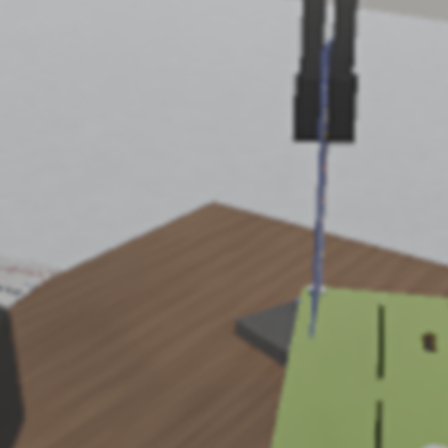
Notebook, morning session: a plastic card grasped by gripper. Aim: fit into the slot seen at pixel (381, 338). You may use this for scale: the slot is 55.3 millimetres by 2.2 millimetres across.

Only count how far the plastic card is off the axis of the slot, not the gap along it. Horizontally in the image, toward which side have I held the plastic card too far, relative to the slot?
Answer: The left.
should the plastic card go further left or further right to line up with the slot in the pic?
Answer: further right
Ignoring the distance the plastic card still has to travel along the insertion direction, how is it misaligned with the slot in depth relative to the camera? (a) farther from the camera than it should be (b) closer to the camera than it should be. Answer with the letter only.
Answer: b
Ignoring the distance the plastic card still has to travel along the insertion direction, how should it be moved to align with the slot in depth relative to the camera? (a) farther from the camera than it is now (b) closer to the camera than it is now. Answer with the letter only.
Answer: a
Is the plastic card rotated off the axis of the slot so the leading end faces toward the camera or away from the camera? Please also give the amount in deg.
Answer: 7° toward
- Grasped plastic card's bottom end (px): (316, 309)
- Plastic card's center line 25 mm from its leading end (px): (319, 236)
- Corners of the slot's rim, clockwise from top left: (379, 303), (384, 303), (383, 378), (377, 377)
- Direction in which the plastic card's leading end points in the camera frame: [-0.03, 0.94, 0.33]
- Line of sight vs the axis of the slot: 62°
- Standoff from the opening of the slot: 14.4 mm
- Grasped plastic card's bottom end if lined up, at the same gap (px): (385, 300)
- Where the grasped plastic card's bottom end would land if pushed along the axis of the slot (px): (313, 347)
